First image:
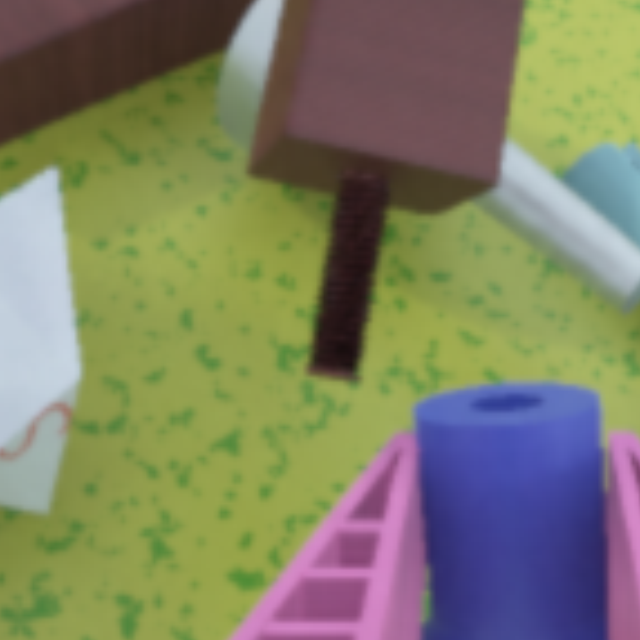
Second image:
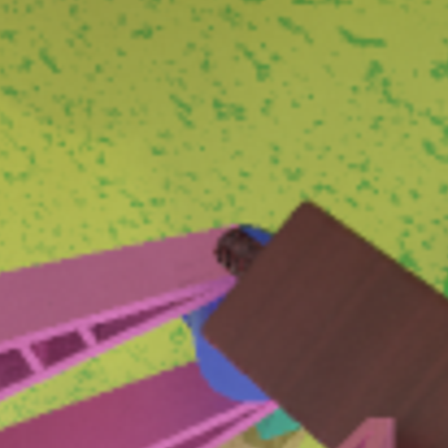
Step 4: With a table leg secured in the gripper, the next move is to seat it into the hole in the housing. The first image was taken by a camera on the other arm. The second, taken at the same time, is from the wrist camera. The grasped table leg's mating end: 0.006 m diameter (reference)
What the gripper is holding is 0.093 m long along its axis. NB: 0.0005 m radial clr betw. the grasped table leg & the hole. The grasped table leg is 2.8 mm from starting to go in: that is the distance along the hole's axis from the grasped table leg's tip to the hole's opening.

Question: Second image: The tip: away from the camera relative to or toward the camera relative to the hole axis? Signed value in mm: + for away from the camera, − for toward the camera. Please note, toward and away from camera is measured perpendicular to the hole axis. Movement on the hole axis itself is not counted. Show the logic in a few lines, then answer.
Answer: The second image: tip at (232, 247), hole at (257, 348)
The first image: tip at (332, 377), hole at (506, 402)
Let g be the gap along the axis, d the offset away from the second image's camera, and s the offset to the right in the second image
s ≈ 0.7 mm
In the second image it looks -14.5 mm out along the axis: 0.43 g + 0.9 d = -14.5
In the first image it looks 3.6 mm out along the axis: 0.98 g - 0.05 d + 0.22 s = 3.6
Solving: g = 2.6 mm, d = -17.4 mm
=> -17.4

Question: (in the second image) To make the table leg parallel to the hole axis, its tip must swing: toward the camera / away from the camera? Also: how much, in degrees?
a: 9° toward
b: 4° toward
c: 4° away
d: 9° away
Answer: d
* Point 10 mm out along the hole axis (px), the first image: (499, 299)
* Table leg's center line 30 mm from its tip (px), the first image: (382, 87)
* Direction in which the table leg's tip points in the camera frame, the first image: [-0.15, 0.98, -0.09]
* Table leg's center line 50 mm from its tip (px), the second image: (437, 411)
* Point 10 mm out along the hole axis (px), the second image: (266, 378)
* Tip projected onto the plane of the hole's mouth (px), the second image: (230, 240)
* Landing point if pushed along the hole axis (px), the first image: (335, 405)
